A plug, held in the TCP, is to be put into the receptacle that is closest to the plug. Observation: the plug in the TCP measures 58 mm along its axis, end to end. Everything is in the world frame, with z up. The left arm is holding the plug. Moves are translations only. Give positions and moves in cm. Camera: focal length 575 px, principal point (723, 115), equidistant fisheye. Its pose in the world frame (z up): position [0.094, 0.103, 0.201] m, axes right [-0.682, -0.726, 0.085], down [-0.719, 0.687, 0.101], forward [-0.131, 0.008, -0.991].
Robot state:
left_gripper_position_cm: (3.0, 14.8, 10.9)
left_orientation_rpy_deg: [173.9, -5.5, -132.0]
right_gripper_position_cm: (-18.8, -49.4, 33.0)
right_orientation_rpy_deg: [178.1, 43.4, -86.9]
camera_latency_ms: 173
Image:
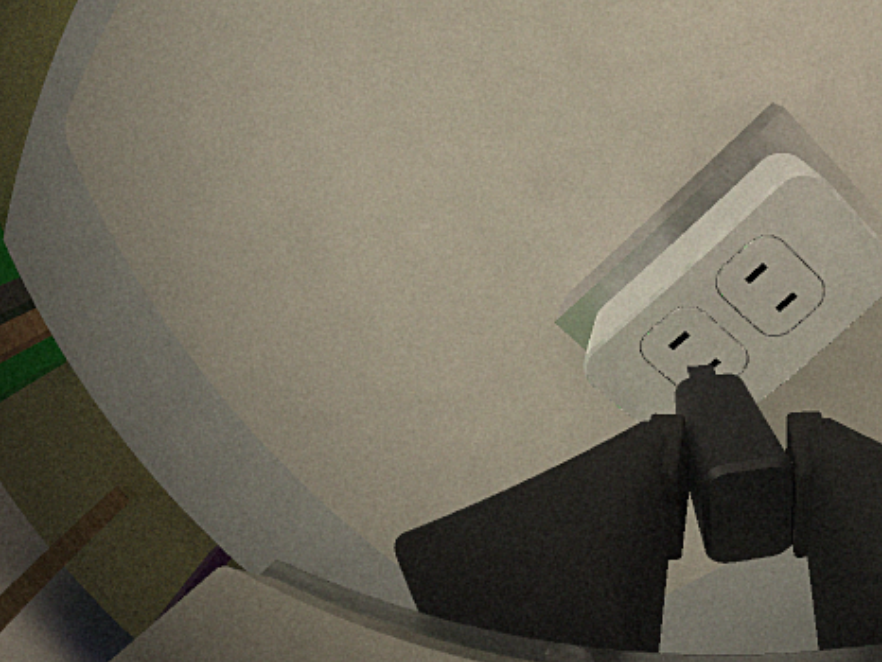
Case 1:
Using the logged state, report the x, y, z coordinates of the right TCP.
(-18.8, -49.4, 33.0)

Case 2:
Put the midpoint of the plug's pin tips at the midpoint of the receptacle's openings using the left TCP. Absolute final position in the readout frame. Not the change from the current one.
(3.1, 14.8, 9.0)

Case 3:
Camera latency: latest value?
173 ms
